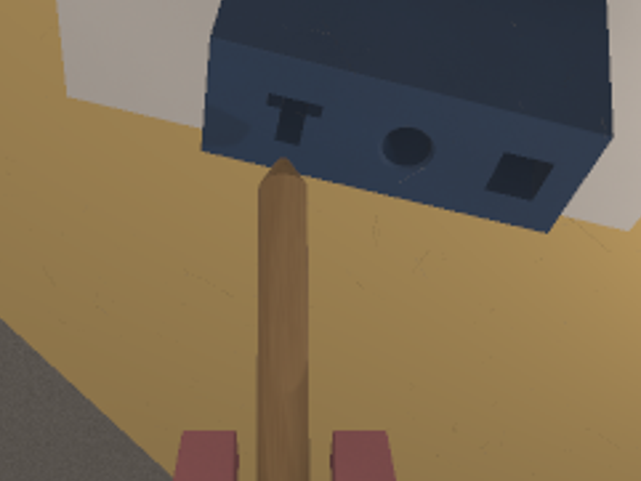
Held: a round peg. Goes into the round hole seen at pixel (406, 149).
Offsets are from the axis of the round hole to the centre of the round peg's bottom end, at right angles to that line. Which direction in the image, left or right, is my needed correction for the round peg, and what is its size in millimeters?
Right, 22.8 mm
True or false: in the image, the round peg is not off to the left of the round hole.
False
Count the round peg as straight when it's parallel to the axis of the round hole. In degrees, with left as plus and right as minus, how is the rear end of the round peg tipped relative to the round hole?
-10°
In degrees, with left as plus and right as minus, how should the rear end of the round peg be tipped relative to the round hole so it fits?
+10°
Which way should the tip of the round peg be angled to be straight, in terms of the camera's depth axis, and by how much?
Away from the camera, 15°
